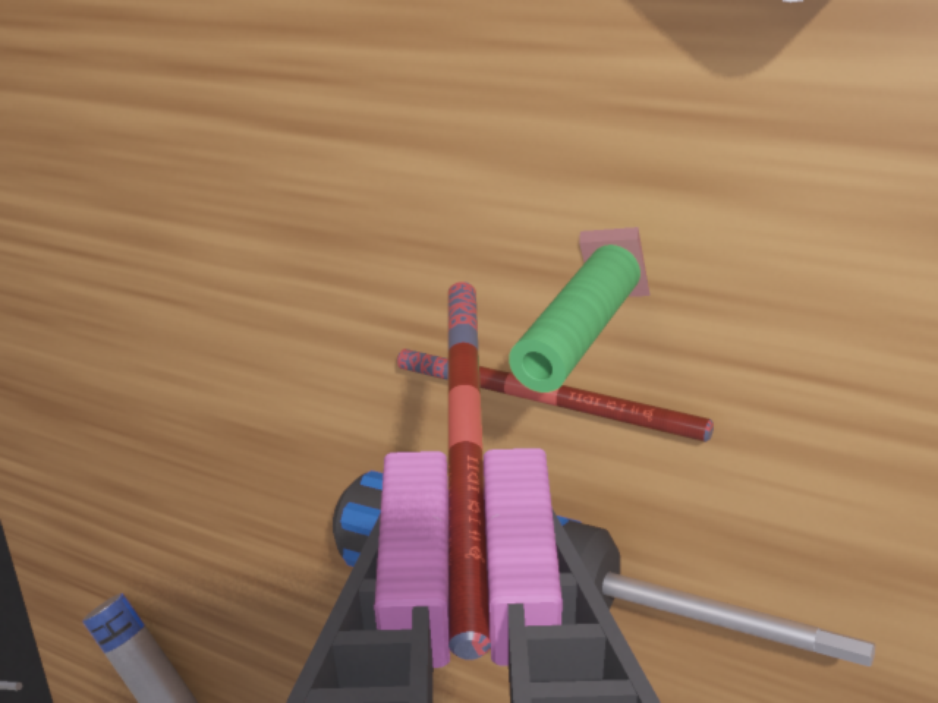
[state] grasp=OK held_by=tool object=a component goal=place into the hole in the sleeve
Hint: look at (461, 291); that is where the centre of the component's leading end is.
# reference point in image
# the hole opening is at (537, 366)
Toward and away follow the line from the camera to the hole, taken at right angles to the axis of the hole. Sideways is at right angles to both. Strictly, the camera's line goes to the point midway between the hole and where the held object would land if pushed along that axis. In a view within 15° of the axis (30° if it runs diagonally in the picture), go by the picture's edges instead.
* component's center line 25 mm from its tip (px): (464, 391)
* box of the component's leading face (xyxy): [451, 282, 472, 300]
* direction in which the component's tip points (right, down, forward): [-0.01, -0.61, 0.80]
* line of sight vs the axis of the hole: 41 degrees
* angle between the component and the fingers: 0 degrees
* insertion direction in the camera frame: [0.47, -0.51, 0.72]
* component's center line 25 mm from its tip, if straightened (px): (379, 374)
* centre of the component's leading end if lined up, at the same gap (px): (530, 374)
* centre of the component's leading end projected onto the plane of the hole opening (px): (469, 284)
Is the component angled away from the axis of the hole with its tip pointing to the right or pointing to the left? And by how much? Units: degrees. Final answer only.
25 degrees left
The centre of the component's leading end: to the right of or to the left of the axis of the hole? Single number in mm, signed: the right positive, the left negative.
-16.9
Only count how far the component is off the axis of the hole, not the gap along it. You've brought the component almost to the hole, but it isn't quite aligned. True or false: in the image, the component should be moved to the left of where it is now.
False
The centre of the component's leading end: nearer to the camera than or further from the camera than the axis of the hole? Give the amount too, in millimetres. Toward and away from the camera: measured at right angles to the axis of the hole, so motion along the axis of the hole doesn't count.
3.4 mm nearer
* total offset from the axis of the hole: 17.2 mm
